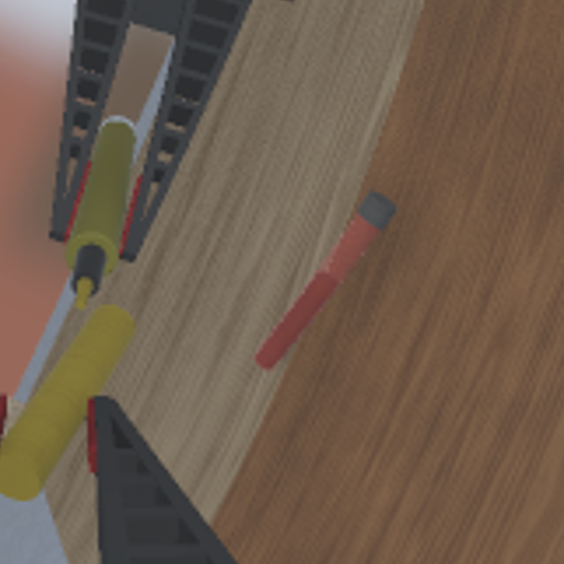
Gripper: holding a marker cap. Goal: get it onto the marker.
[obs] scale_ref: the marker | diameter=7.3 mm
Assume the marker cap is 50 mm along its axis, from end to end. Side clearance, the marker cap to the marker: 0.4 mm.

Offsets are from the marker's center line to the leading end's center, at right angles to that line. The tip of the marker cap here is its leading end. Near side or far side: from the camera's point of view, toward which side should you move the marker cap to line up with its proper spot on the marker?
Near side

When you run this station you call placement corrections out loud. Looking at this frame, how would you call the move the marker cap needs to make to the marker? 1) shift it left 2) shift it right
1

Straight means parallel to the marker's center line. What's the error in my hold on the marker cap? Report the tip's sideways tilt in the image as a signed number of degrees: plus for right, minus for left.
14.3°

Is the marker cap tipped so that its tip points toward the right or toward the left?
Its tip points toward the right.

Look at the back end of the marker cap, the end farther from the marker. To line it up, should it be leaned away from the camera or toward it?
Toward it

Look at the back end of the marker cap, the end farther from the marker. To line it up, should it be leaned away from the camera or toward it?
Toward it
